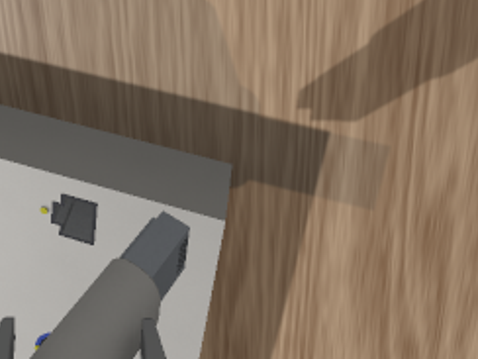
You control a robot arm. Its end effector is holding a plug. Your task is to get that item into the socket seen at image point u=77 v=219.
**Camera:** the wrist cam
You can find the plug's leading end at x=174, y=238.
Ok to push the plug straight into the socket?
Not yet. Tilt the plug's rear end 21 degrees right, pivoting on its leading end. Shift the plug 21.8 mm left and 15.4 mm farther from the camera. Then guide it straight in.
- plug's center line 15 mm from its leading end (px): x=135, y=290
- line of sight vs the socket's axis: 52 degrees
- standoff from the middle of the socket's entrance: 8.0 mm
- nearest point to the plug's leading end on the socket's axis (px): x=67, y=248
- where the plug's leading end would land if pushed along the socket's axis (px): x=180, y=208
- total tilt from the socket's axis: 21 degrees
